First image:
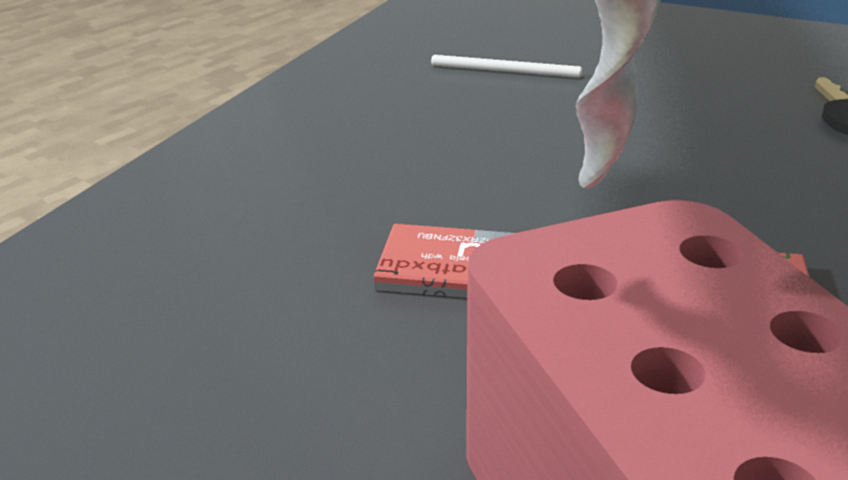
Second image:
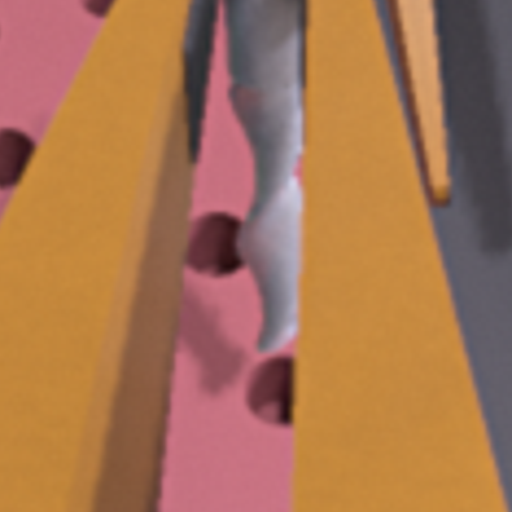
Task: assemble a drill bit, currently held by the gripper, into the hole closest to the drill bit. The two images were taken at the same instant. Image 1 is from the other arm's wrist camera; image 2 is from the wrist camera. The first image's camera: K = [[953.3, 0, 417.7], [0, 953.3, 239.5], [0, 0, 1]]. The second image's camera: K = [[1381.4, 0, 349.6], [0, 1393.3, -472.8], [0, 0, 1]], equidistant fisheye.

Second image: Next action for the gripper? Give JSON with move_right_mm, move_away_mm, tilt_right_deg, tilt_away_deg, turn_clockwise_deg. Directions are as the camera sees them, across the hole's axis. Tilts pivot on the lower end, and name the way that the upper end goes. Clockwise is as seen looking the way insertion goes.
{"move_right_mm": 0.0, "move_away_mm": 0.0, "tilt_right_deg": -2, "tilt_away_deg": -21, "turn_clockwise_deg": 0}
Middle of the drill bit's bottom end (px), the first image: (595, 169)
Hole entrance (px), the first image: (585, 281)
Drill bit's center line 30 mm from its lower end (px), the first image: (621, 23)
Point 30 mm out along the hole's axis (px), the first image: (599, 123)
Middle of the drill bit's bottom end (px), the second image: (278, 331)
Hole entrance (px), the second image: (283, 390)
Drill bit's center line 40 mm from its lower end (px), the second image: (268, 79)
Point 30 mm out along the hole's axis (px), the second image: (276, 306)
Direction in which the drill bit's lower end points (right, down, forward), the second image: [0.00, 0.98, 0.22]
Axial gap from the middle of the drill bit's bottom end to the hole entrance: 22.0 mm
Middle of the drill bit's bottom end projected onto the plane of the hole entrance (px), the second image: (283, 390)
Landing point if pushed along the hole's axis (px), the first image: (585, 281)
